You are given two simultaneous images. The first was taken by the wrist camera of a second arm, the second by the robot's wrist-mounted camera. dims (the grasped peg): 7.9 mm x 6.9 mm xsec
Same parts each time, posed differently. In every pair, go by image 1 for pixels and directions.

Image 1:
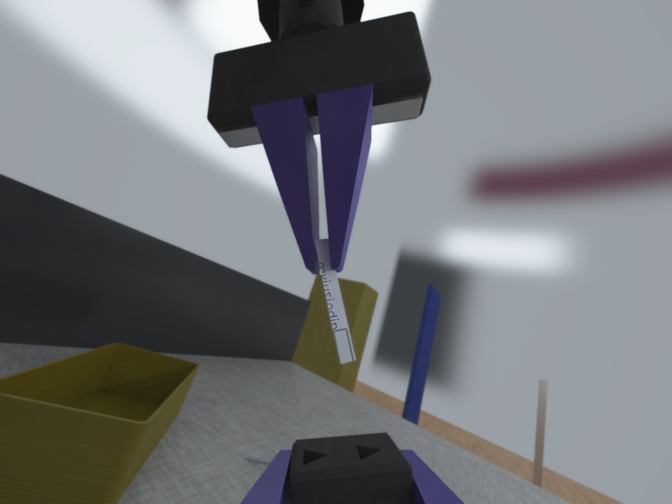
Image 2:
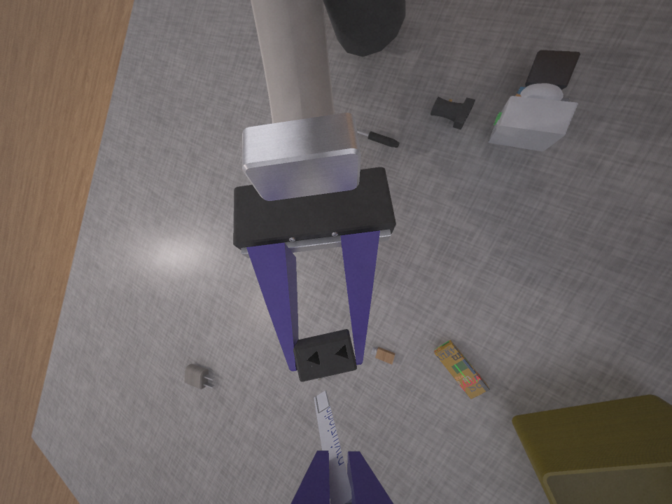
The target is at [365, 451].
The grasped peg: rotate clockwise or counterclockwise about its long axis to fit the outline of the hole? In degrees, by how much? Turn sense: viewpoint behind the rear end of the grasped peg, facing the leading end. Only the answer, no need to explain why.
Counterclockwise, 15°
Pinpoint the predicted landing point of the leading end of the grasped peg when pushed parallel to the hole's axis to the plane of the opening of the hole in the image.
[348, 436]
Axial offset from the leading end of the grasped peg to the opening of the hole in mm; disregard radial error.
27.9 mm

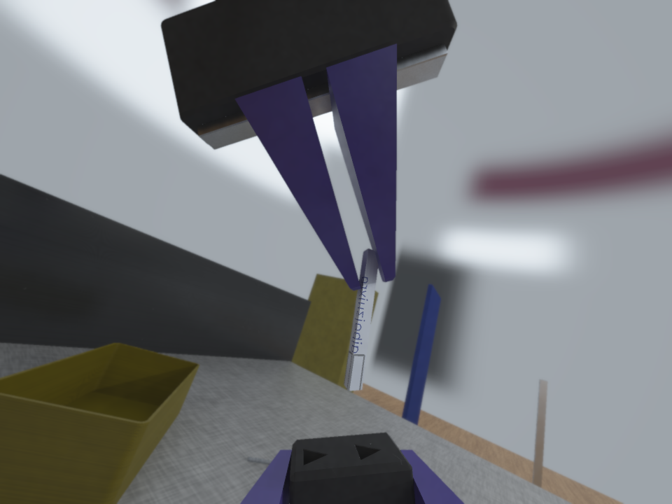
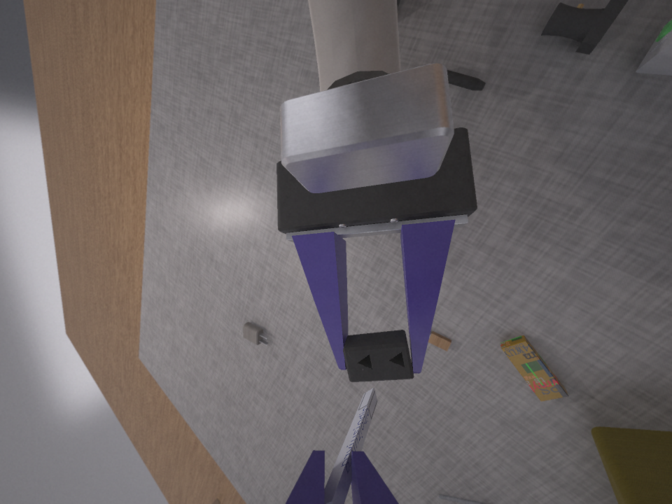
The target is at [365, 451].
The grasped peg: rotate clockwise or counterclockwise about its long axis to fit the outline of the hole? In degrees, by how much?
Clockwise, 3°
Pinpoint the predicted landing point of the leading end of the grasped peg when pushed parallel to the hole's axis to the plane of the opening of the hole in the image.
[353, 441]
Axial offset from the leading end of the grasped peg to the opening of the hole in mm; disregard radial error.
18.8 mm

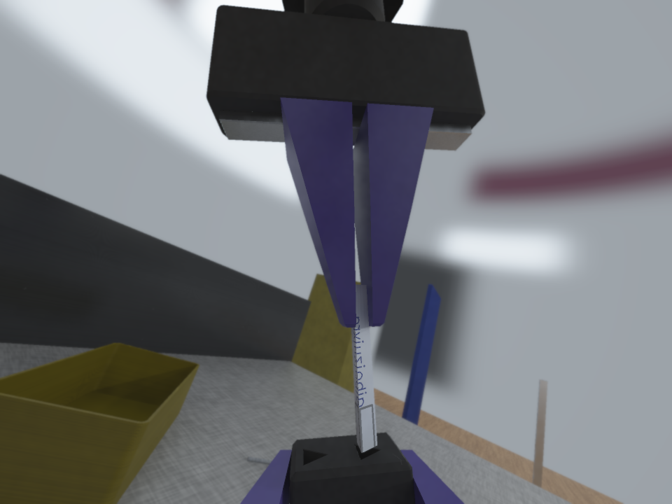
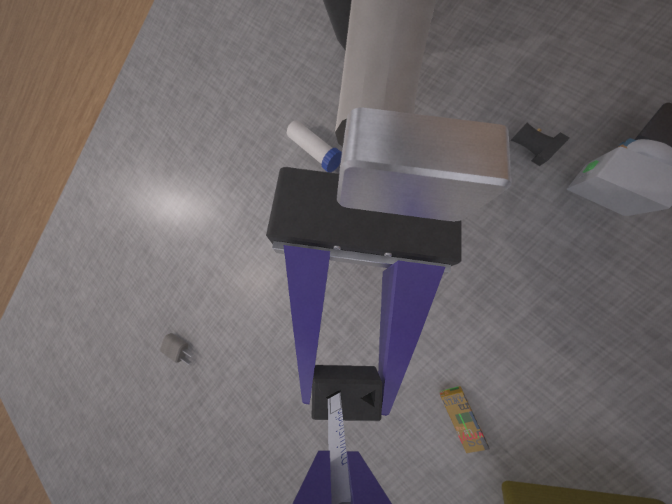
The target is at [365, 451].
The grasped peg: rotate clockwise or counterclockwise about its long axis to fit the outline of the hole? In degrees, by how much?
0°
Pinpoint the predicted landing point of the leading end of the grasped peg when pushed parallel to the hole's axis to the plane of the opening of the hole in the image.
[365, 451]
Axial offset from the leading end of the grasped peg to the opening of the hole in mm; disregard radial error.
1.4 mm
